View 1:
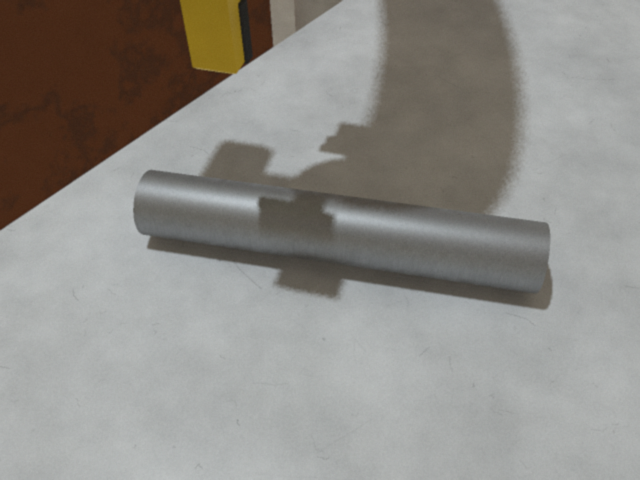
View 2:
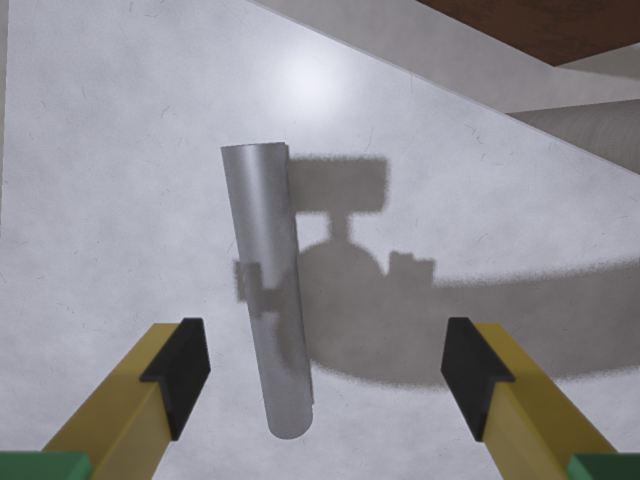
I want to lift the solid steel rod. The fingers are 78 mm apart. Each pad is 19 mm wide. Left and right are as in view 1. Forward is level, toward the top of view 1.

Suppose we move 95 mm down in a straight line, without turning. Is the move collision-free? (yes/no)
no
